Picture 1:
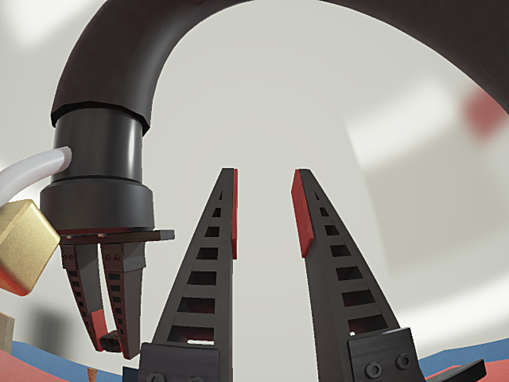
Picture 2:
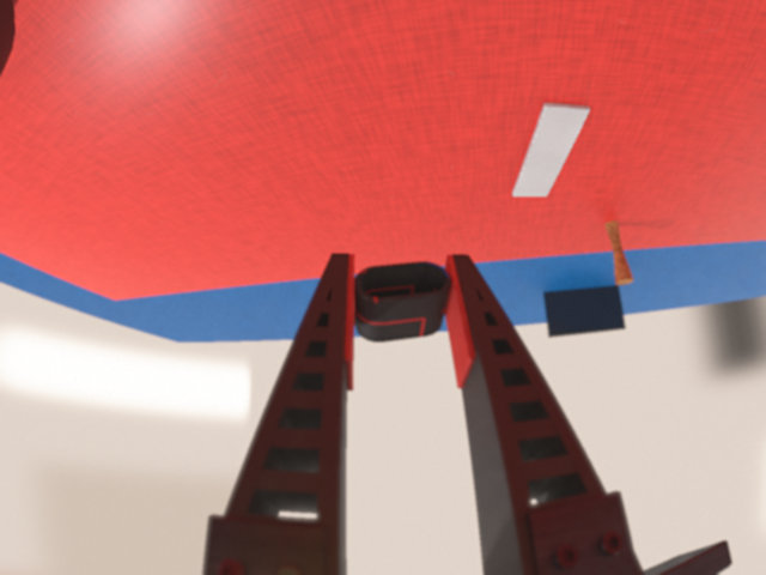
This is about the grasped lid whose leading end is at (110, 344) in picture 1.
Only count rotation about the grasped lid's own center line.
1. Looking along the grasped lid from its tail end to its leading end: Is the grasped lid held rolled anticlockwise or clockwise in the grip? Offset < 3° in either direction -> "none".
clockwise

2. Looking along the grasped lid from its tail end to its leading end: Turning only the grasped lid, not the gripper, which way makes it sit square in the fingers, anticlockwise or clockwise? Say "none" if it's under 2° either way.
anticlockwise

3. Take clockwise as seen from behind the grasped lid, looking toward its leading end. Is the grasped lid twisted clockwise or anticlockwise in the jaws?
clockwise
